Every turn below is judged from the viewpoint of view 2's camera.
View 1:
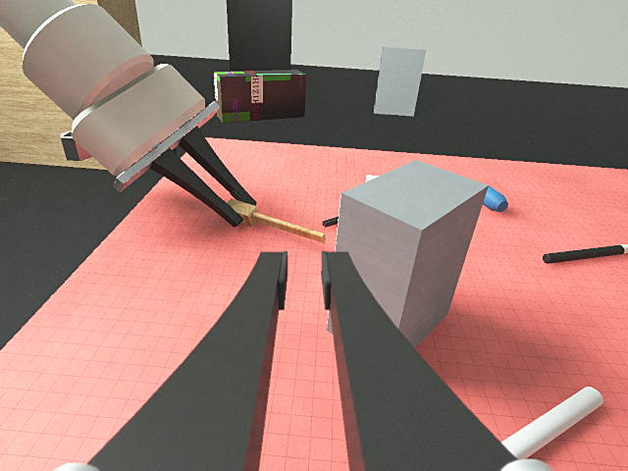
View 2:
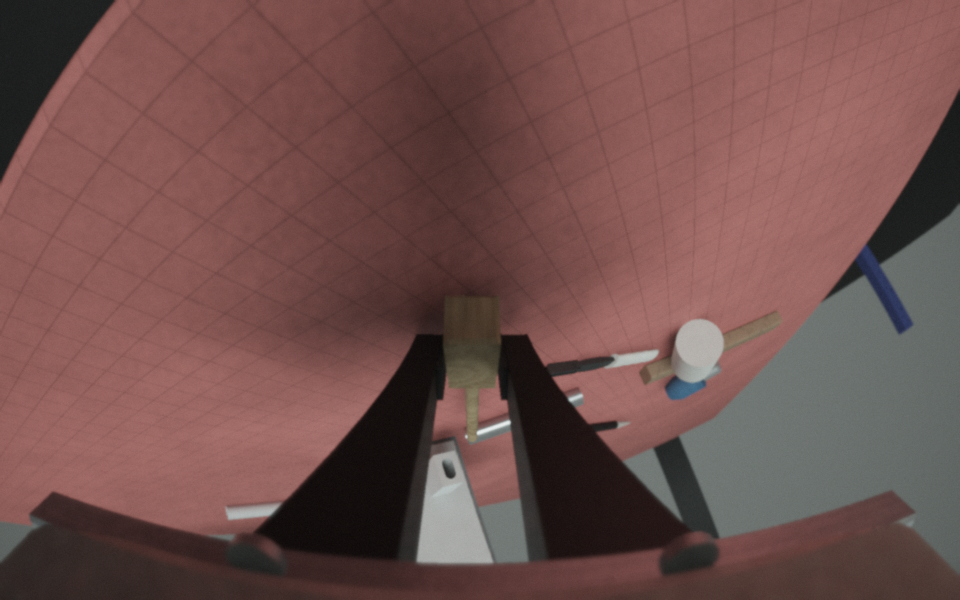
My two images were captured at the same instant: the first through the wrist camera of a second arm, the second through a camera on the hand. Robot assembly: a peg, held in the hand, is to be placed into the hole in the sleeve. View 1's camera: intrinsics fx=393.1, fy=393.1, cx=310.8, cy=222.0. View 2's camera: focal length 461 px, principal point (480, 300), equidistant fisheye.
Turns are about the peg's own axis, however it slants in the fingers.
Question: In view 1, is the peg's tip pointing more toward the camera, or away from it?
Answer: Toward
